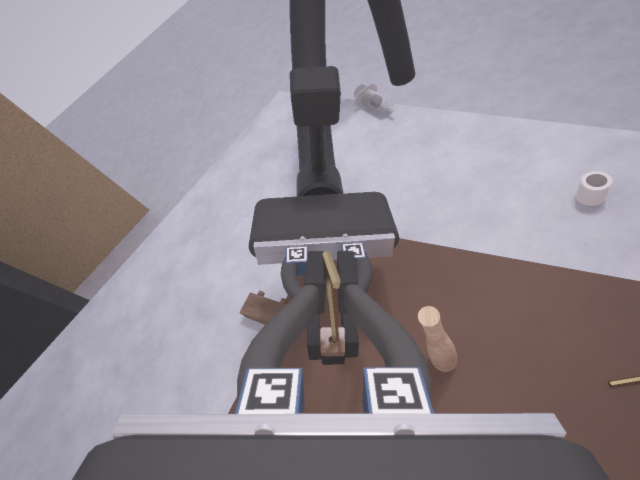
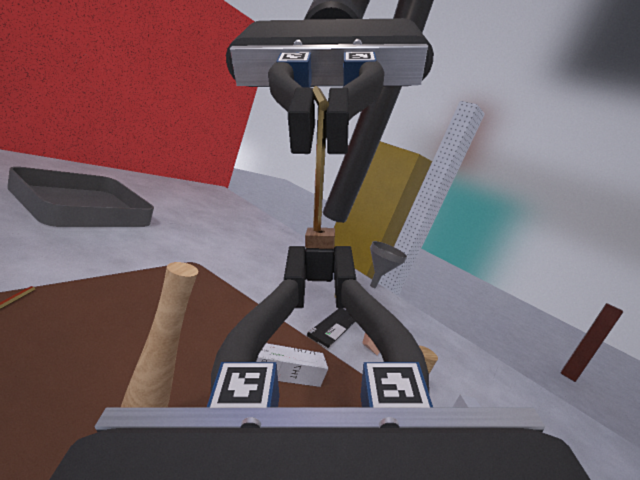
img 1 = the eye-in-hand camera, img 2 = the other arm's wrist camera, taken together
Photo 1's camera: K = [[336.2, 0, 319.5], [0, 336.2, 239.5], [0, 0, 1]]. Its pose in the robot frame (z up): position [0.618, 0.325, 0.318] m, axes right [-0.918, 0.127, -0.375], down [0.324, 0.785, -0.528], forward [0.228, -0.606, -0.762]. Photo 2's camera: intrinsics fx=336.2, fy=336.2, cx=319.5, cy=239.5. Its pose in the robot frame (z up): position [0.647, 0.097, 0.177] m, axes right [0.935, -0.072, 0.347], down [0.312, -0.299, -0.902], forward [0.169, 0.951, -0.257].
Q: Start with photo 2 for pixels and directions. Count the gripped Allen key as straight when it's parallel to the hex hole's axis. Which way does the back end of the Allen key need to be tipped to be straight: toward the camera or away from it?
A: The back end needs to be tipped away from the camera.
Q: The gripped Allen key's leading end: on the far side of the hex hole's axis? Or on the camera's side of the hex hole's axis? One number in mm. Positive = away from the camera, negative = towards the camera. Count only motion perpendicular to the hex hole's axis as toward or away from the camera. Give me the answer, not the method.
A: 0
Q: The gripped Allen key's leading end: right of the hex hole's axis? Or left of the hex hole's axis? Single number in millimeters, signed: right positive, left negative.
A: -2
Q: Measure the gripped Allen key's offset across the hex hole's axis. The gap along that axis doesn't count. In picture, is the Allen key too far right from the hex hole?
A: No
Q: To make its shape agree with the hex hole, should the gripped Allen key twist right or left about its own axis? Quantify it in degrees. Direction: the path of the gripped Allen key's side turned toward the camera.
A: Hard to tell from this view: probably between 26 degrees left and 7 degrees right. A closer look or another angle would help.
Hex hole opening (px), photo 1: [332, 339]
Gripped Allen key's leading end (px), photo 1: [335, 339]
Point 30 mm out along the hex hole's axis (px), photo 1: [331, 317]
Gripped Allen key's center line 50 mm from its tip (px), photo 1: [328, 271]
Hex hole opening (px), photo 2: [320, 231]
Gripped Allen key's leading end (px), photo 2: [316, 229]
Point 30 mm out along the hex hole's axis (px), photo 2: [321, 168]
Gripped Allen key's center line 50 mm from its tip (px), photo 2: [321, 126]
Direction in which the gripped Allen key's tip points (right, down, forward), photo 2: [-0.05, 0.80, 0.59]
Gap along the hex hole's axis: 1 mm
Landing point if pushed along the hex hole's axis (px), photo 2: [316, 231]
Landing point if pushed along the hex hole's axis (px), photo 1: [335, 340]
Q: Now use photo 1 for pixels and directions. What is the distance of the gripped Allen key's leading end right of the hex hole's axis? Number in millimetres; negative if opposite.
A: 2
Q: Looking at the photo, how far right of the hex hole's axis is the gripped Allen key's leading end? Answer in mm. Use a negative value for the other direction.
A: 2
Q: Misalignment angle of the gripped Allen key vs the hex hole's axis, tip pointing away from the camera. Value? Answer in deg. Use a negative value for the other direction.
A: -19
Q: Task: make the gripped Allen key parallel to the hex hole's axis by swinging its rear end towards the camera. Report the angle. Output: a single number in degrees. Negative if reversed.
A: 19
